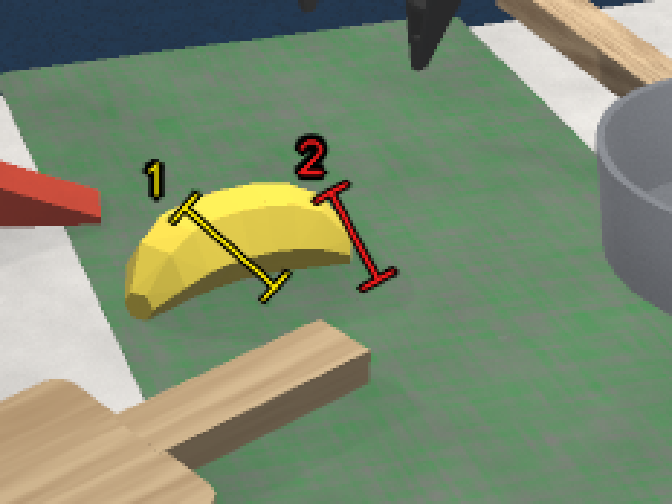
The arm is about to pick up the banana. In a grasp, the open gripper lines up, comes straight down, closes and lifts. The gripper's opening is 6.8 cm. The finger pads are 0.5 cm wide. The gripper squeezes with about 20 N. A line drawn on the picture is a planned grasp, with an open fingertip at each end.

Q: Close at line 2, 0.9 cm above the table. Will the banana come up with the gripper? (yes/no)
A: no
